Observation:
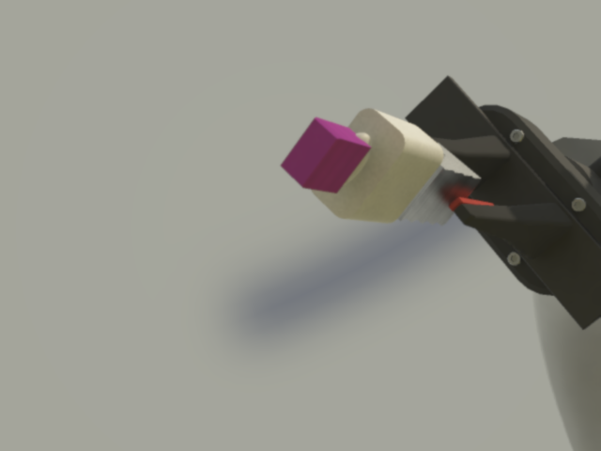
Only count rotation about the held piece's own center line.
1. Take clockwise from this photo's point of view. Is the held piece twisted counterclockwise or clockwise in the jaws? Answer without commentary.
counterclockwise
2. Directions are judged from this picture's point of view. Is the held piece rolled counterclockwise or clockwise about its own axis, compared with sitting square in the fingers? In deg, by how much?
counterclockwise, 9°
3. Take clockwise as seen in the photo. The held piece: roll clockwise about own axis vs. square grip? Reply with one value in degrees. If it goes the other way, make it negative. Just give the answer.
-9
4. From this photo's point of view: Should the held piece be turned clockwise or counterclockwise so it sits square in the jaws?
clockwise
